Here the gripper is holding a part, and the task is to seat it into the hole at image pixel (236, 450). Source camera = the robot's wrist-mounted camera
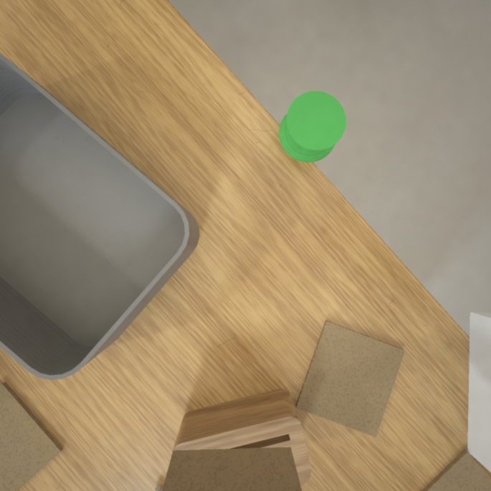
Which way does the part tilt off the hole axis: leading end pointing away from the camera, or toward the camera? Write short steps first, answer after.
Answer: If it were straight, the part would be seen about 39° from end-on
It's seen about 42° from end-on
Its tail end leans 42 - 39 = 3° away from the camera, so its leading end points toward the camera
Answer: Toward
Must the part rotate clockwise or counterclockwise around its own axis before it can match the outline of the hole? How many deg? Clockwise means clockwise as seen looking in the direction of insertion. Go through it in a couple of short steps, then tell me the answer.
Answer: Across its leading end, its midline runs from (173, 452) to (290, 449)
Matched to the hole, that would run from (174, 465) to (289, 436)
So it's rolled about 13° clockwise
Answer: 13 deg counterclockwise
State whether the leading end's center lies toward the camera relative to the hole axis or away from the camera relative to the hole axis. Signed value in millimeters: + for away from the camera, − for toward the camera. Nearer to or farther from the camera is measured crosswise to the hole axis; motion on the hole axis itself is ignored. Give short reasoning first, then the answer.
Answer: Leading end at (232, 450), hole at (236, 450)
Gap along the axis ≈ 11.7 mm
Pushed straight in, it lands at (232, 434)
Its miss has a component of 15.9 px toward the camera
Scale that way ≈ 1.71 px/mm
Offset = 15.9 / 1.71 = 9.3 mm
Answer: -9.3
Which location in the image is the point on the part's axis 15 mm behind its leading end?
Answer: (232, 477)
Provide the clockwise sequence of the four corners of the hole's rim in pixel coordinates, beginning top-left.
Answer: (181, 460), (289, 433), (290, 440), (182, 467)
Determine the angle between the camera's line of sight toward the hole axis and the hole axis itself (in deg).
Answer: 39
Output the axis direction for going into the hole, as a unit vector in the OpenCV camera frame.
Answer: [-0.04, 0.04, 1.00]
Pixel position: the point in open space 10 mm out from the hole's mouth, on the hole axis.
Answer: (236, 465)
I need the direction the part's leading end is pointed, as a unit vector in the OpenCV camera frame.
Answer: [-0.05, -0.01, 1.00]
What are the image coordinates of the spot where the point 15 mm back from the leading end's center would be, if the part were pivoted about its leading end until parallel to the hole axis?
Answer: (231, 475)
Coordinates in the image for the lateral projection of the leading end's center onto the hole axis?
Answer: (236, 467)
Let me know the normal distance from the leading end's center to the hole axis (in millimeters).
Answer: 9.5
